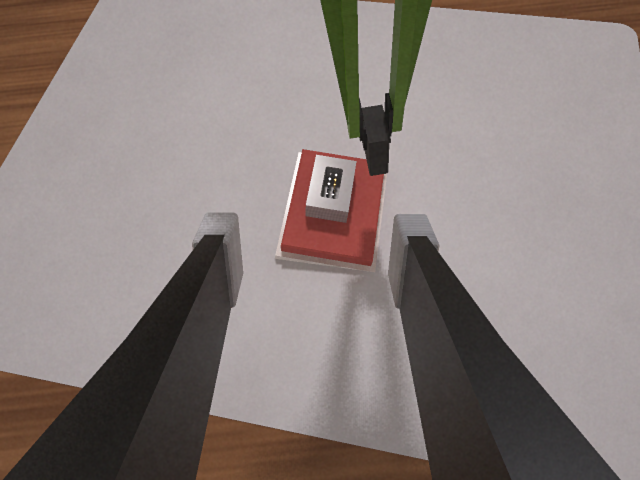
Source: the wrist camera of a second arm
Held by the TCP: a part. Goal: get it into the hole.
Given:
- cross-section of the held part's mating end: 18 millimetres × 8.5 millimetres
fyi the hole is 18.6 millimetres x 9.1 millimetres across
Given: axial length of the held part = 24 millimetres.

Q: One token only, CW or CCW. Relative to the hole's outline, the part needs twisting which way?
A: CW

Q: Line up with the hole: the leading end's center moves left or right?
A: Left

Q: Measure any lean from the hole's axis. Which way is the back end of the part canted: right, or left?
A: It's canted left.

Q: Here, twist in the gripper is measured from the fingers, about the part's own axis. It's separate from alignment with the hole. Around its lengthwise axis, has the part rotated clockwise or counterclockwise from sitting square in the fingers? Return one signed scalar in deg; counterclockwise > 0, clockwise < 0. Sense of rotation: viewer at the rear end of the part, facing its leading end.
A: 0

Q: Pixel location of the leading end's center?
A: [375, 159]

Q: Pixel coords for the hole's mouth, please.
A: [331, 182]

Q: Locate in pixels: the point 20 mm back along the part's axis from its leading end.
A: [375, 129]

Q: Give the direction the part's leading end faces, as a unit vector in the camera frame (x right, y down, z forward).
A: [0.11, 0.47, 0.87]

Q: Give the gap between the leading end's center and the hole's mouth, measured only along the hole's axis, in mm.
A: 26.7 mm

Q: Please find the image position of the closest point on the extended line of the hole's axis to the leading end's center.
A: [335, 151]

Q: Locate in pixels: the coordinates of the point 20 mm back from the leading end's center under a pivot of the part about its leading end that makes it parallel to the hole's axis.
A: [382, 131]

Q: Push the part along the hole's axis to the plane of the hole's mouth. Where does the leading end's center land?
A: [368, 190]
